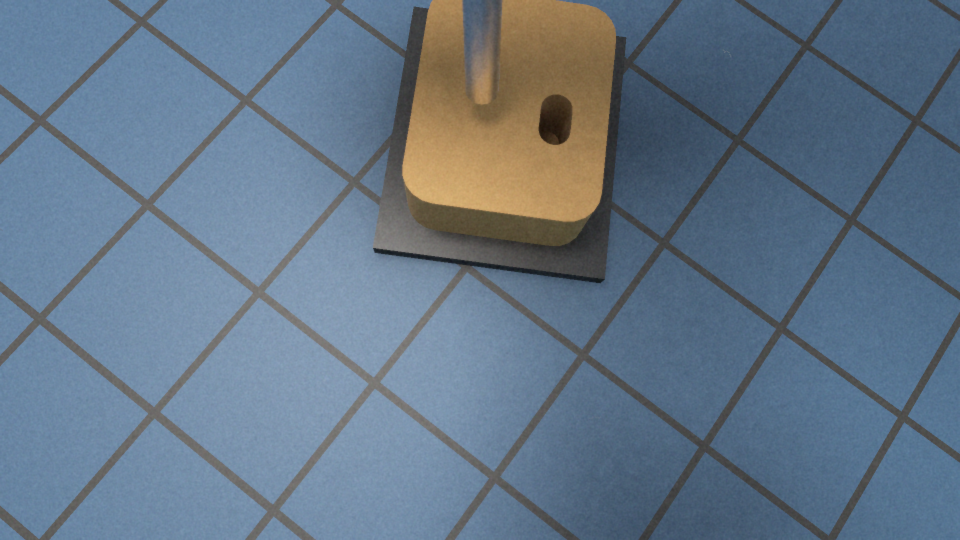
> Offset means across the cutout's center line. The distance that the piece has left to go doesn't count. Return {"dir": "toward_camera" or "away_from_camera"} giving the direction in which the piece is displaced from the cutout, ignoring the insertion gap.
{"dir": "away_from_camera"}
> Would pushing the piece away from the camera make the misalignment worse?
Yes
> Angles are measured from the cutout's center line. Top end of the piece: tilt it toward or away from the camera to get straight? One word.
toward
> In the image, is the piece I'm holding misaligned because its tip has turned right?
Yes
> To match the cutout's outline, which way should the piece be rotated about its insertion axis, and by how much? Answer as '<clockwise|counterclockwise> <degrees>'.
clockwise 6.4
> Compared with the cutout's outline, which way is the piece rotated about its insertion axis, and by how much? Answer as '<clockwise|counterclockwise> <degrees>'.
counterclockwise 6.4
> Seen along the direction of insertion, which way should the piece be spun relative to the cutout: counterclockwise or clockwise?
It should be spun clockwise.
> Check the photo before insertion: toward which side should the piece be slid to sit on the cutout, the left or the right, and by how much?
The right, 20.0 mm
